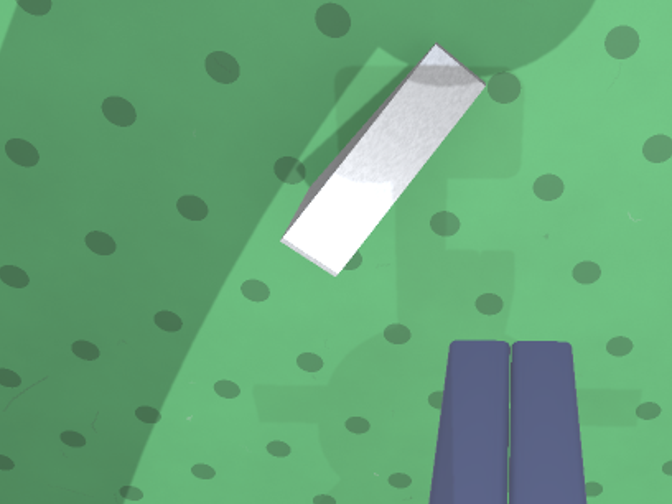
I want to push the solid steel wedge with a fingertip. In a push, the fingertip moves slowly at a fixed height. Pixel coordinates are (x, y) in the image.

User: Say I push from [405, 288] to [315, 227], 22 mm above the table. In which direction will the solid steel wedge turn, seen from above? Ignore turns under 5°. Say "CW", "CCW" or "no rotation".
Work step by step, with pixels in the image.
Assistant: In the image, it goes mostly left.
The center of mass is at [369, 173]. Projected to the push's height, it's at [365, 184].
The push's line passes below the center of mass.
Pushing left, below the center of mass, turns it clockwise.
Answer: CW
